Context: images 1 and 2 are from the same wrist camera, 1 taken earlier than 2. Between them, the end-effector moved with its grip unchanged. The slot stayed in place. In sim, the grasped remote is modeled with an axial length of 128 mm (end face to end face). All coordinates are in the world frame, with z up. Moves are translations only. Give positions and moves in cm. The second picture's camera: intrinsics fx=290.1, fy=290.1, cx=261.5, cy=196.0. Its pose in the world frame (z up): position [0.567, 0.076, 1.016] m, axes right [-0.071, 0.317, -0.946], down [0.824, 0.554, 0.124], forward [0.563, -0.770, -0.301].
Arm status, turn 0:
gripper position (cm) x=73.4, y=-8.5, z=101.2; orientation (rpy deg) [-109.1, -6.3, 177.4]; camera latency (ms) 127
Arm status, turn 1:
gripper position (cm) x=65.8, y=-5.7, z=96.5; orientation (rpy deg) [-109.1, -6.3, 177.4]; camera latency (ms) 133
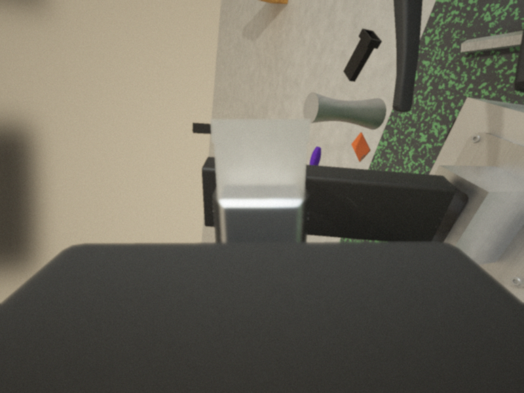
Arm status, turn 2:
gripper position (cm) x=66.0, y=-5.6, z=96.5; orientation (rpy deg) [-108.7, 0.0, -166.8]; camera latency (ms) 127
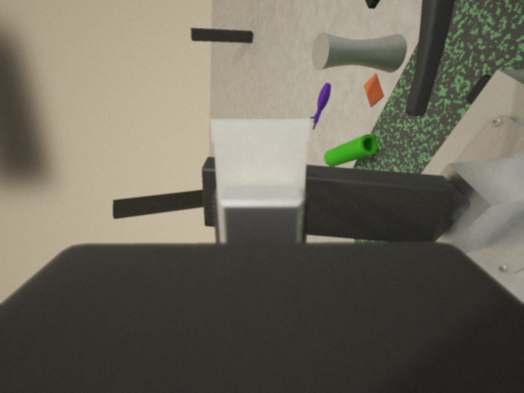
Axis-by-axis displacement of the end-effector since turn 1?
x=0.2, y=0.1, z=0.0
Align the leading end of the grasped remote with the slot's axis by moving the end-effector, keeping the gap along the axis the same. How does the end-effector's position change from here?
x=0.5, y=-0.1, z=0.0
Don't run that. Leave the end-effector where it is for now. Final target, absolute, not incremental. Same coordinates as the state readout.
x=66.0, y=-5.6, z=96.5
